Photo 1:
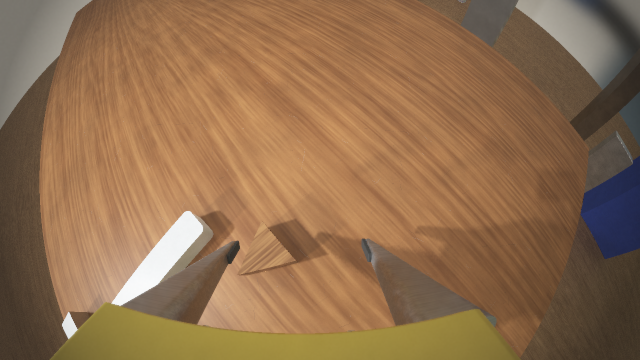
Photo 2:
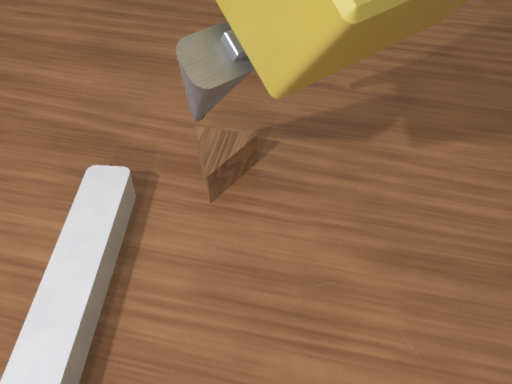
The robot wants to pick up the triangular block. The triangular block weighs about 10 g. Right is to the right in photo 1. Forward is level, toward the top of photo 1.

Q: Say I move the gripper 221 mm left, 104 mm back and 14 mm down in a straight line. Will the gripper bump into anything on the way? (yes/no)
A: no
